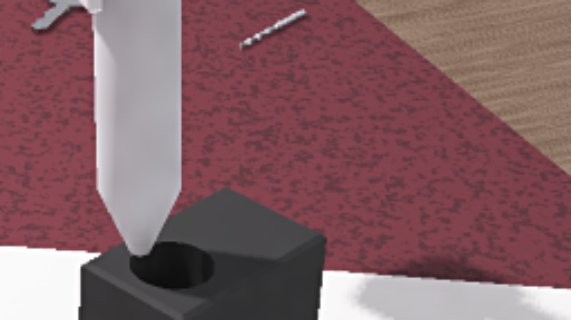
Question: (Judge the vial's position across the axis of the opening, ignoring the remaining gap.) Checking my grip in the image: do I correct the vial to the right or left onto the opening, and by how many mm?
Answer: Right, 10.7 mm
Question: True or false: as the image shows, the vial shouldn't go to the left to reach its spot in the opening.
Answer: True
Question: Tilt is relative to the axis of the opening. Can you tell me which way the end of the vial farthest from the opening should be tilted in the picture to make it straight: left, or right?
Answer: Right
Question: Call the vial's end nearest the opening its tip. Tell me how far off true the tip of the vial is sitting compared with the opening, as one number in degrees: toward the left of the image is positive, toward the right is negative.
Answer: -3°
